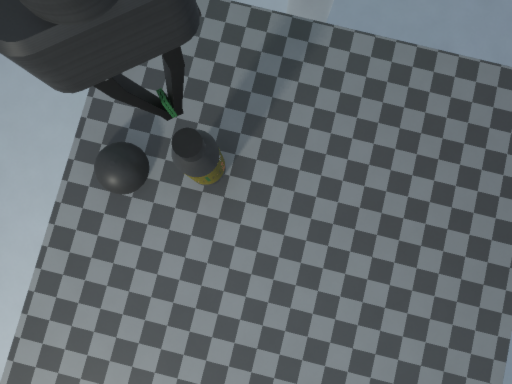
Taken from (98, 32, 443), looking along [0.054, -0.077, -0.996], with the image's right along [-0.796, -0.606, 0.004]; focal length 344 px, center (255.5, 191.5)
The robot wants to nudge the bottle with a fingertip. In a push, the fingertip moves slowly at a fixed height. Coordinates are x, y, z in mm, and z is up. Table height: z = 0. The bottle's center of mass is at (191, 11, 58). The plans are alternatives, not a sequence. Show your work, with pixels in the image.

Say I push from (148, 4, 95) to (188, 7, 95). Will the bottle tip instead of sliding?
Center of mass: (200, 158)
Path: (232, 172) to (199, 151)
The push is 95 mm up, and the edge of the base is 24 mm past the center of mass.
Tipping takes table friction over about 0.3, and most tables have more.
Answer: Yes.

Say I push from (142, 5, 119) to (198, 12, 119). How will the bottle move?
Center of mass: (200, 158)
Path: (234, 173) to (184, 143)
The push is 119 mm up, and the edge of the base is 24 mm past the center of mass.
Tipping takes table friction over about 0.2, and most tables have more.
Answer: It starts to tip over.
